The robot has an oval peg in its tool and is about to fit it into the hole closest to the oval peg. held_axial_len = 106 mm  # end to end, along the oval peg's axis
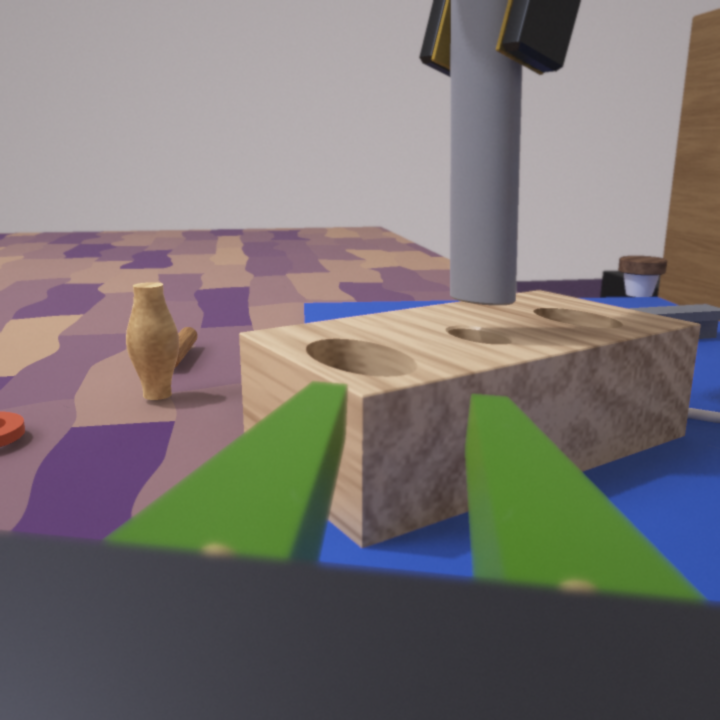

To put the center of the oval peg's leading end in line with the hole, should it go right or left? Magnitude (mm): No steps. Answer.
Left, 0.3 mm
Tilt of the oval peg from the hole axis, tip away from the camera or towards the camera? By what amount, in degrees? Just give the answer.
Towards, 1°
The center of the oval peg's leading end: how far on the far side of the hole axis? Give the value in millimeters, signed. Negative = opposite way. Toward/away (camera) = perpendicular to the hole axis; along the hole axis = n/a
-1.4
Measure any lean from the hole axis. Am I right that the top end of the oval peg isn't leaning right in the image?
Yes
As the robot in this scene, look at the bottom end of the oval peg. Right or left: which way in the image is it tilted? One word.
right
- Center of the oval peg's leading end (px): (481, 300)
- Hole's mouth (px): (479, 334)
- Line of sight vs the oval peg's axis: 80°
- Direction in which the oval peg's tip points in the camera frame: [0.03, 0.97, 0.25]
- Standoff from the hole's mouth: 13.5 mm
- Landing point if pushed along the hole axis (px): (480, 335)
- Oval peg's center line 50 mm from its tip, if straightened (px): (488, 158)
